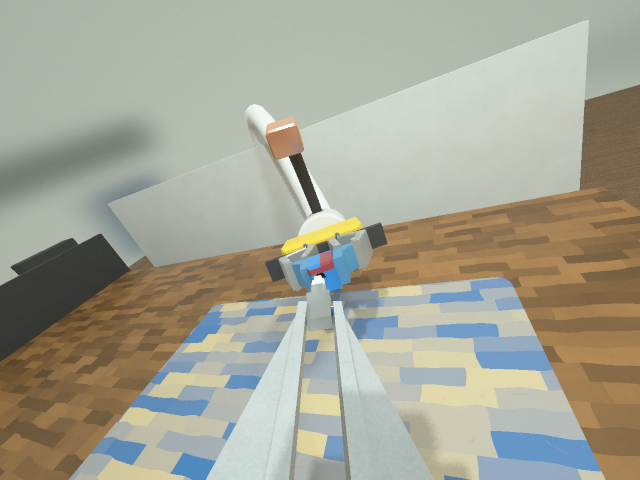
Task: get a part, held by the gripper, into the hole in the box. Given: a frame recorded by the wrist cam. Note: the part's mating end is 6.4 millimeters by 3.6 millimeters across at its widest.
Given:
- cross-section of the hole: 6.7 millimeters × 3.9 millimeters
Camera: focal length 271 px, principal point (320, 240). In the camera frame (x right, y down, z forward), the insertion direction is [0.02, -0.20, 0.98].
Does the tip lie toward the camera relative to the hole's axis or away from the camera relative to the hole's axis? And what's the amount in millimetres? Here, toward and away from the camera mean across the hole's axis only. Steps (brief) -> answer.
Tip at (318, 278), hole at (320, 276)
Gap along the axis ≈ 17.4 mm
Pushed straight in, it lands at (318, 269)
Its miss has a component of 6.1 px toward the camera
Scale that way ≈ 1.36 px/mm
Offset = 6.1 / 1.36 = 4.5 mm
So: toward, 4.5 mm

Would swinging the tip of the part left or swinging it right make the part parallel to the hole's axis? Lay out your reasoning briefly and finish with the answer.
Tip at (318, 278)
50 mm back along its center line: (319, 312)
If it were straight, that would be at (315, 315)
The difference has a component of 3.8 px right
At about 2.19 px/mm, that's 3.8 / 2.19 = 1.7 mm
Its back end leans asin(1.7 / 50) = 2° that way, so its tip points left
So: right

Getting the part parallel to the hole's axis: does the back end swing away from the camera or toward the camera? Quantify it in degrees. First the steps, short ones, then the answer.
If it were straight, the part would be seen about 20° from end-on
It's seen about 18° from end-on
Its back end leans 20 - 18 = 2° toward the camera, so its tip points away from the camera
So: away, 2 deg
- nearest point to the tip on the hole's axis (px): (320, 285)
